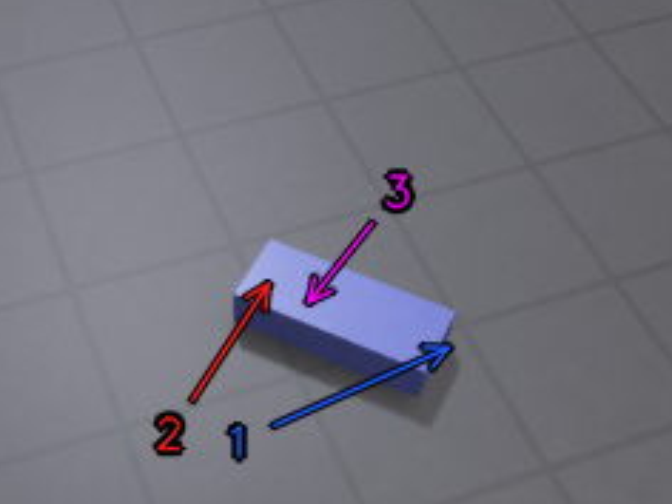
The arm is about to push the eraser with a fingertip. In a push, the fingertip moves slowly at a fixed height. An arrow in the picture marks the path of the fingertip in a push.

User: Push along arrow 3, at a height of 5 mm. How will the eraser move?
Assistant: It slides, and turns counterclockwise by about 30° (seen from above).

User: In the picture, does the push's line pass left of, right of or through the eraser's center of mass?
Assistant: Left of it

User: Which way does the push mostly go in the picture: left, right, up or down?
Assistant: down

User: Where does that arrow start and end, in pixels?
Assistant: From [372, 223] to [309, 301]
